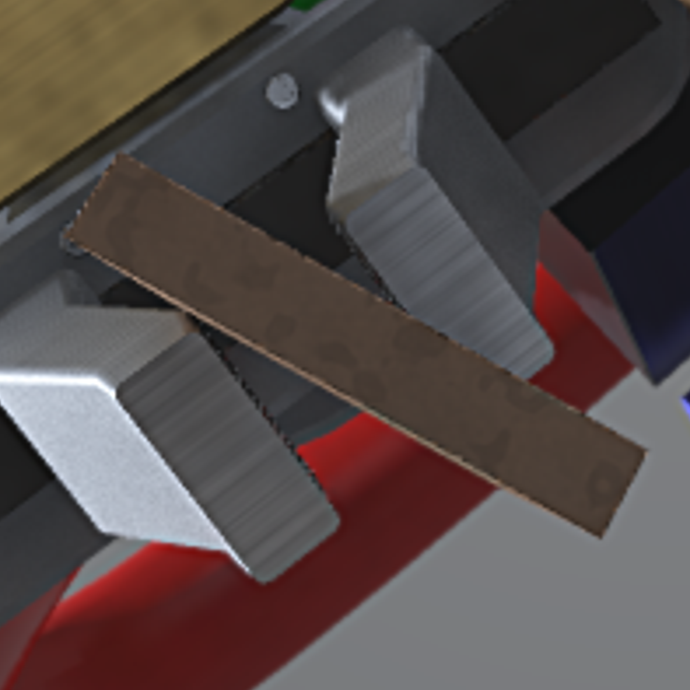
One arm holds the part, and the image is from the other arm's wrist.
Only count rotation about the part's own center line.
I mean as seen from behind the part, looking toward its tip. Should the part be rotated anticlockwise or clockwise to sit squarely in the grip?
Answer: anticlockwise
